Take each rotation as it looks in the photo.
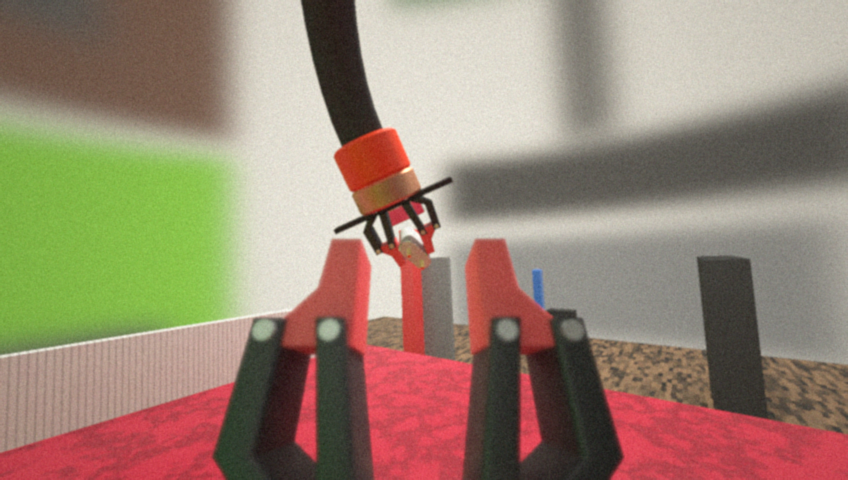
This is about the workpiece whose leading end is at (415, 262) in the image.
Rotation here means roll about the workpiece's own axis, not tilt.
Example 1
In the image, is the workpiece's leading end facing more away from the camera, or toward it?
toward
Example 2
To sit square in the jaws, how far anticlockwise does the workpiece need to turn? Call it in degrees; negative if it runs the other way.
-22
